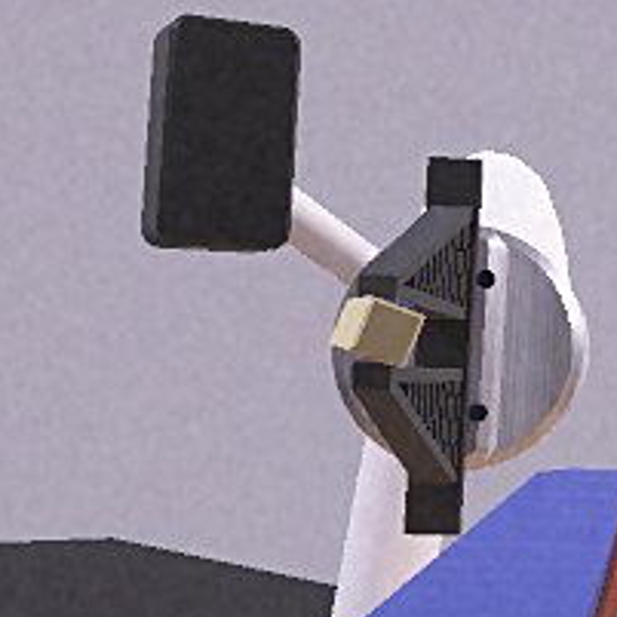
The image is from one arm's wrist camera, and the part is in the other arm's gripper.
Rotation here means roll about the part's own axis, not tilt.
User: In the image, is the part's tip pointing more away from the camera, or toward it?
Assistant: Toward
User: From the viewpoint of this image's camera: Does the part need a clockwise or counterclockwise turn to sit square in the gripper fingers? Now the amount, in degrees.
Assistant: Counterclockwise, 18.2 degrees
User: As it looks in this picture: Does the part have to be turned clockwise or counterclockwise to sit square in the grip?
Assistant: Counterclockwise
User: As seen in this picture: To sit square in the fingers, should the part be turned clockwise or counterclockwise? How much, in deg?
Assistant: Counterclockwise, 18.2 degrees
